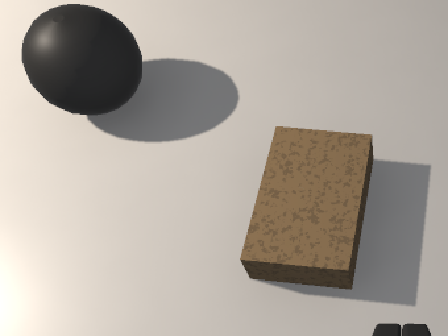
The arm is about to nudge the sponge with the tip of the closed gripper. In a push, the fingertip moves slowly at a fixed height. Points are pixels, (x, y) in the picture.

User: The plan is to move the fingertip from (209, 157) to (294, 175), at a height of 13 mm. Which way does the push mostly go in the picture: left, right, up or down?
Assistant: right

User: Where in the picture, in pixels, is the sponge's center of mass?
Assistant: (312, 204)

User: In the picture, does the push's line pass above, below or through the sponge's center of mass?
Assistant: Above it

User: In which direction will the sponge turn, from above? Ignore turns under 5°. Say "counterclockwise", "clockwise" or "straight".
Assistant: clockwise
